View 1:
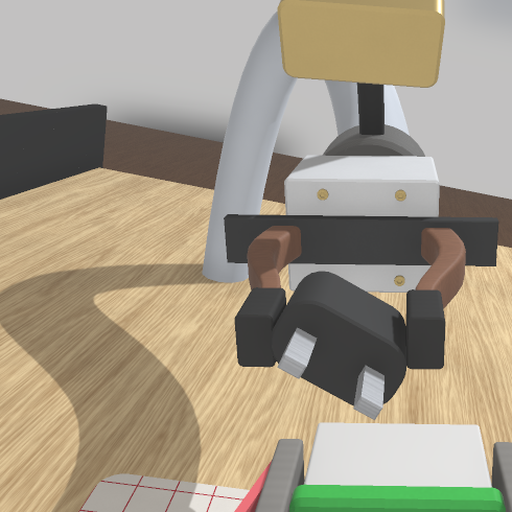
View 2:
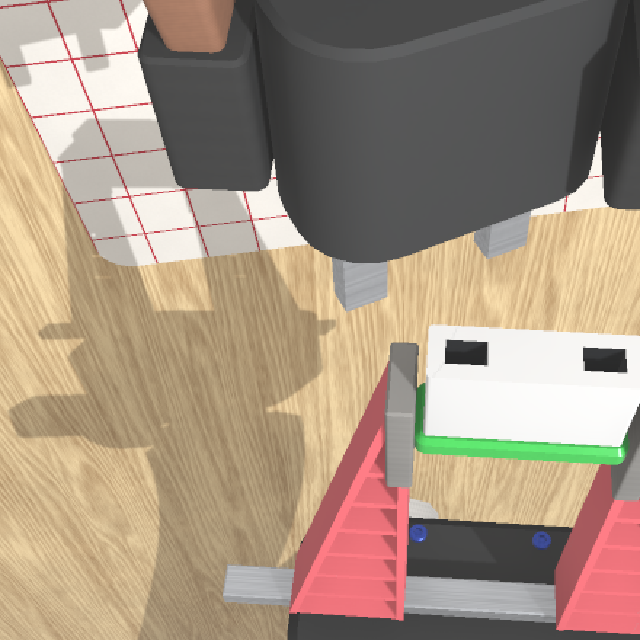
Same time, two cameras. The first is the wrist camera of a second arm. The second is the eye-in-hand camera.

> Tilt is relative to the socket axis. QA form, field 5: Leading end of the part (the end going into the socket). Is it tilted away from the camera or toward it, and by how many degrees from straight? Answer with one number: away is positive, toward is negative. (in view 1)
-3°

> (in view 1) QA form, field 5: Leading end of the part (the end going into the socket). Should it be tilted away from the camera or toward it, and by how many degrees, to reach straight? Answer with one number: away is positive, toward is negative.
3°

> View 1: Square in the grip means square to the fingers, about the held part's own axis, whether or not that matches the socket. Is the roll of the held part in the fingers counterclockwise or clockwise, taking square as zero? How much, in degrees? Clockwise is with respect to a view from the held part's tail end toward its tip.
30° counterclockwise

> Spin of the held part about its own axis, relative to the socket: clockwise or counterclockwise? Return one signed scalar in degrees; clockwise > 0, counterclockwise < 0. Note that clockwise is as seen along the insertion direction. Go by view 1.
-30

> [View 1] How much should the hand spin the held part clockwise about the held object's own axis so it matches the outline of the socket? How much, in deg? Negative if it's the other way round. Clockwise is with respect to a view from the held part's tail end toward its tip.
30

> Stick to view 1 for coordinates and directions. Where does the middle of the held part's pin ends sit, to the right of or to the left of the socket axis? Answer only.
Left
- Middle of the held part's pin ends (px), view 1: x=329, y=388
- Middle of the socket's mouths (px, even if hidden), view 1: x=398, y=444
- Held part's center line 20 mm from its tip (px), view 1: x=338, y=353
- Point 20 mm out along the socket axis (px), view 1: x=398, y=392
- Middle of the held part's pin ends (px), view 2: x=431, y=270
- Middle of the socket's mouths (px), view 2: x=535, y=356
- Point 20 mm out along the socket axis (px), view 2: x=553, y=278
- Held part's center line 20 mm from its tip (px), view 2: x=437, y=161
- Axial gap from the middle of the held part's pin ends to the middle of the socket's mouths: 21 mm
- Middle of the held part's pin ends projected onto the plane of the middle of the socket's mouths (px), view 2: x=427, y=351
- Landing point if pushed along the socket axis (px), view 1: x=317, y=442
